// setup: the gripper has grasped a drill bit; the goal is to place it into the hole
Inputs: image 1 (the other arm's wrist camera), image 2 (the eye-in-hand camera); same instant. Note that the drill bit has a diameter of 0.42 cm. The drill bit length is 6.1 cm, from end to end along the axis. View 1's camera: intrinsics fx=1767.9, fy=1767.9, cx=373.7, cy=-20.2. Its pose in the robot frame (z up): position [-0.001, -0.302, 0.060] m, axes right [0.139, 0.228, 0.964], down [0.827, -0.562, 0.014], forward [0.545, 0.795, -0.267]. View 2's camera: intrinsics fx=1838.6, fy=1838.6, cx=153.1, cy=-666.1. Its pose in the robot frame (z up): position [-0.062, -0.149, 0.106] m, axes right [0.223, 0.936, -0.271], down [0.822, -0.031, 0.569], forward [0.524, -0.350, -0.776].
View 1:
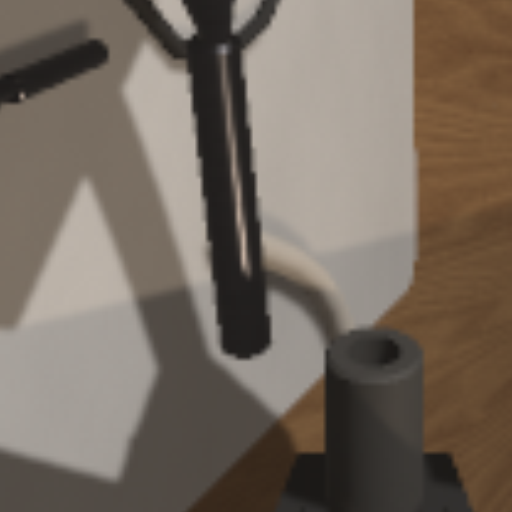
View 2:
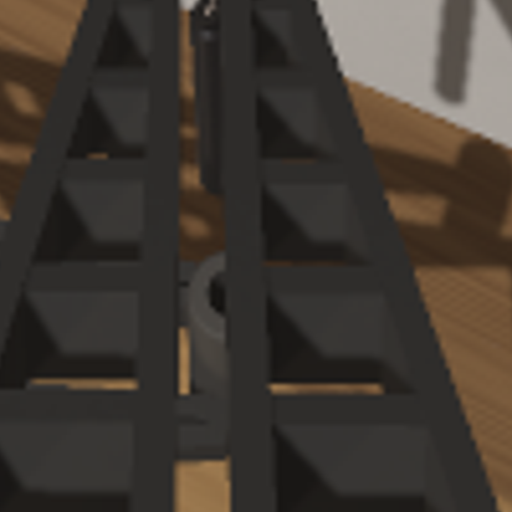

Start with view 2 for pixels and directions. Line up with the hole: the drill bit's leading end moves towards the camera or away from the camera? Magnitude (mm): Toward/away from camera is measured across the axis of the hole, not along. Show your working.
View 2: leading end at (220, 177), hole at (231, 293)
View 1: leading end at (246, 346), hole at (374, 351)
Let g be the gap along the axis, d the offset away from view 2's camera, and s the offset to the right in view 2
s ≈ -1.2 mm
In view 2 it looks 9.9 mm out along the axis: 0.37 g + 0.93 d + 0.01 s = 9.9
In view 1 it looks 0.3 mm out along the axis: 0.84 g + 0.02 d + 0.55 s = 0.3
Solving: g = 0.9 mm, d = 10.3 mm
=> Towards, 10.3 mm

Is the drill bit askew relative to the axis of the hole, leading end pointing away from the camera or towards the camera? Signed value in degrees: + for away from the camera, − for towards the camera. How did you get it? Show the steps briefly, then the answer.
If it were straight, the drill bit would be seen about 24° from end-on
It's seen about 28° from end-on
Its tail end leans 28 - 24 = 4° away from the camera, so its leading end points towards the camera
=> -4

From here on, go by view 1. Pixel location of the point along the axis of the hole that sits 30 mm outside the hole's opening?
(374, 9)

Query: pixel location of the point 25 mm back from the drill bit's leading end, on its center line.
(215, 67)

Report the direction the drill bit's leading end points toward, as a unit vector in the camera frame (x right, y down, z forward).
[0.06, 0.92, 0.39]

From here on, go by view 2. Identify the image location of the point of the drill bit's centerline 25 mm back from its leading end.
(213, 31)

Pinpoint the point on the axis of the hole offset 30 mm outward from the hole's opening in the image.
(234, 142)

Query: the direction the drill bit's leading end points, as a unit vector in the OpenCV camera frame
[0.05, 0.80, 0.60]

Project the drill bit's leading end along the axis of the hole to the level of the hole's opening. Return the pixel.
(220, 182)

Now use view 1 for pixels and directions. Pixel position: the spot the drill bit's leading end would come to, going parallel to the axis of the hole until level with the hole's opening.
(246, 357)
